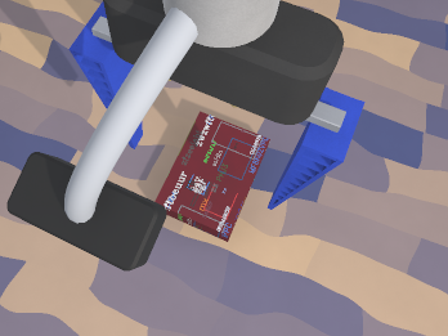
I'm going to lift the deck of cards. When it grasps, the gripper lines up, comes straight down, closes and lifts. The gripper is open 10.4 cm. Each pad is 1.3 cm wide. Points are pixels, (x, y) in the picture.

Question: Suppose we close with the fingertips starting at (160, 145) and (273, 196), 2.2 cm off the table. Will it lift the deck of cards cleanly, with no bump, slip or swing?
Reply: No
